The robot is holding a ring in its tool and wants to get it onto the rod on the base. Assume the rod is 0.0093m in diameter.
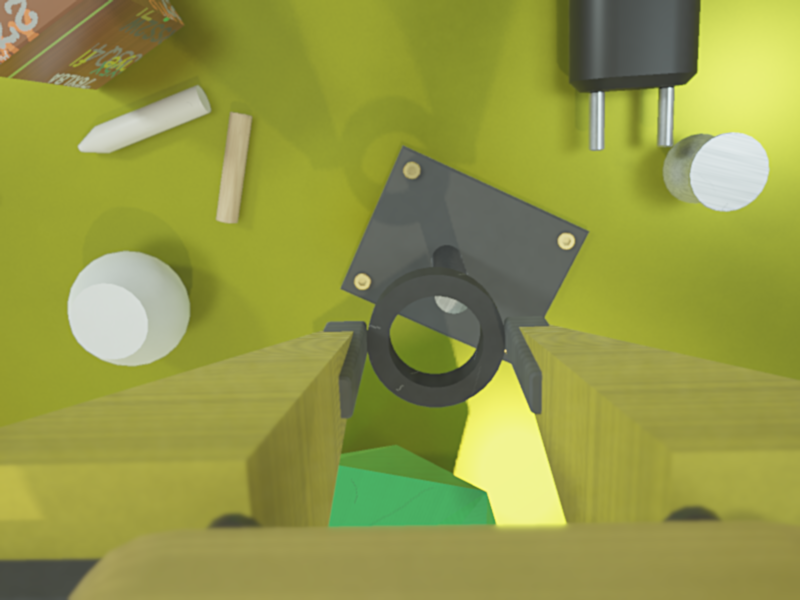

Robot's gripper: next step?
Move the ring 0.5 cm right and 0.7 cm toward the top of the picture. Then guide it straight on.
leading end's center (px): [434, 331]
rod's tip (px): [454, 294]
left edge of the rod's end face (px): [434, 294]
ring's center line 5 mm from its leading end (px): [435, 337]
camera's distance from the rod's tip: 16.1 cm
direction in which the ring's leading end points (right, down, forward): [0.03, -0.24, 0.97]
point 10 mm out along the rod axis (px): [456, 305]
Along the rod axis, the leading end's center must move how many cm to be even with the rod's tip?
Hard to tell from nearly end-on: roughly 0.2 to 1.9 cm. A side view would settle it.
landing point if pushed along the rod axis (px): [434, 320]
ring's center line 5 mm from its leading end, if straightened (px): [435, 337]
